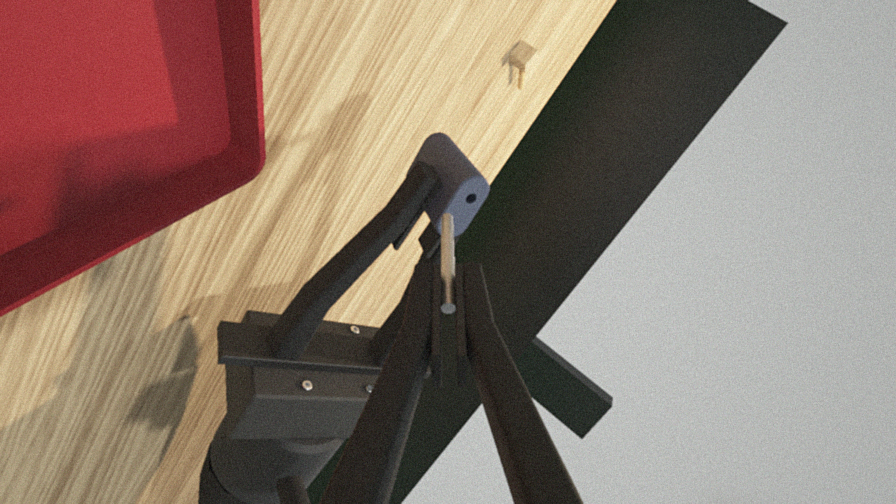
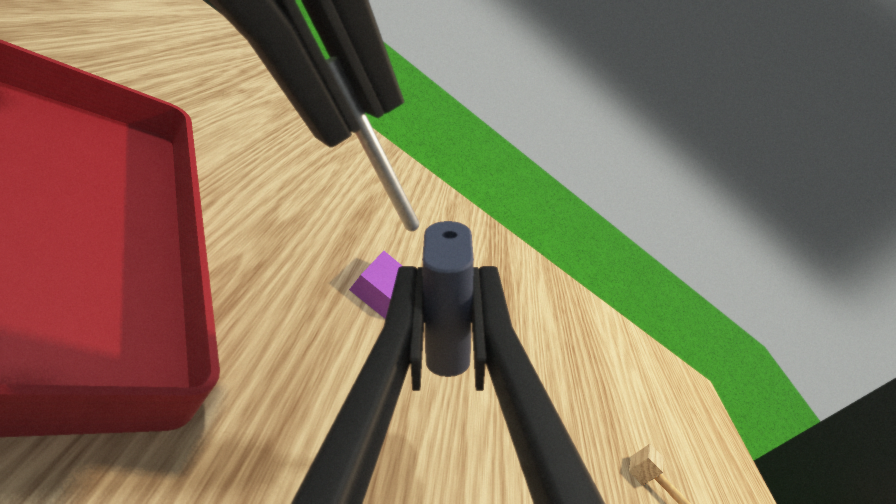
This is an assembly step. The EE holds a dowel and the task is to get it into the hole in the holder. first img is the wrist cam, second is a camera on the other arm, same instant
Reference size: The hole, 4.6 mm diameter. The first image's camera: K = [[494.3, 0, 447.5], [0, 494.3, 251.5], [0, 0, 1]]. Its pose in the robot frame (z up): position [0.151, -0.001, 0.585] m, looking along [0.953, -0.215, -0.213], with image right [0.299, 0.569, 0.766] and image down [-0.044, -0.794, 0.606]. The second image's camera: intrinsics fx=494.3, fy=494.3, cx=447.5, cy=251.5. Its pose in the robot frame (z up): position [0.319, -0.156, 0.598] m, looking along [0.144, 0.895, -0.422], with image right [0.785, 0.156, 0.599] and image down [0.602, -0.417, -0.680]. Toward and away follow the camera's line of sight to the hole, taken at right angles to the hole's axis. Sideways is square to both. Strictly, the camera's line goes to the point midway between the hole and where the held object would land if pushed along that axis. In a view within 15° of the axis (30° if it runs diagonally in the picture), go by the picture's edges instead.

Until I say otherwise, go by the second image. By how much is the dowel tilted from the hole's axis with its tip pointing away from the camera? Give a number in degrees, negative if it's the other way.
8
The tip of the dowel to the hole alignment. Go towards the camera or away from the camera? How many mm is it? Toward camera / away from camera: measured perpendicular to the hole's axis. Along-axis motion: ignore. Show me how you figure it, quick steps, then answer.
The second image: tip at (414, 229), hole at (449, 234)
The first image: tip at (447, 215), hole at (471, 198)
Let g be the gap along the axis, d the offset away from the second image's camera, and s the offset to the right in the second image
s ≈ -10.3 mm
In the second image it looks 1.5 mm out along the axis: 0.87 g + 0.49 d + 0.02 s = 1.5
In the first image it looks -10.9 mm across the axis (right is positive): 0.89 d + 0.46 s = -10.9
Solving: g = 5.9 mm, d = -6.9 mm
Answer: away, 6.9 mm
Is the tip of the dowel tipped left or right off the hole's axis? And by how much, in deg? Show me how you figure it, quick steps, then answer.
Tip at (414, 229)
50 mm back along its center line: (328, 61)
If it were straight, that would be at (406, 38)
The difference has a component of 76.7 px left
At about 4.46 px/mm, that's 76.7 / 4.46 = 17.2 mm
Its back end leans asin(17.2 / 50) = 20° that way, so its tip points right
Answer: right, 20°
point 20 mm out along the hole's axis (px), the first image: (493, 227)
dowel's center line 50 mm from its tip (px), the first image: (448, 308)
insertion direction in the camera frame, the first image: [-0.37, -0.60, 0.71]
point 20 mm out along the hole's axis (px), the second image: (449, 172)
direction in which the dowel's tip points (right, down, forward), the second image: [0.34, 0.71, 0.61]
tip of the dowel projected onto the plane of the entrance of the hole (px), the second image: (415, 247)
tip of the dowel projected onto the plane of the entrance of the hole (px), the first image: (441, 207)
